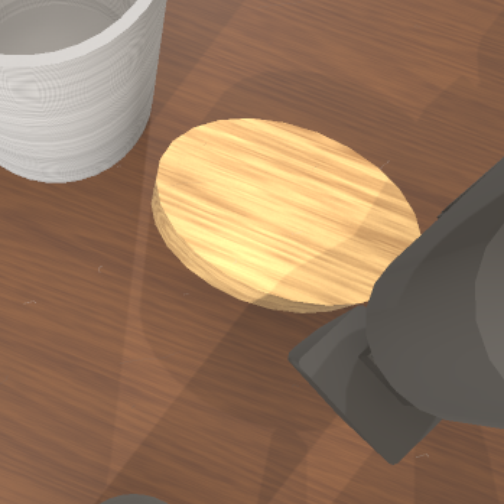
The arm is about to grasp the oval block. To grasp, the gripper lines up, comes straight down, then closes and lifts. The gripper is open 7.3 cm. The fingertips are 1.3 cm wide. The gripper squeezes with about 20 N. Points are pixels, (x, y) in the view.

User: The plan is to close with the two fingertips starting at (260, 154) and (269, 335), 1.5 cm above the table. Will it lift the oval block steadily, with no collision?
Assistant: No
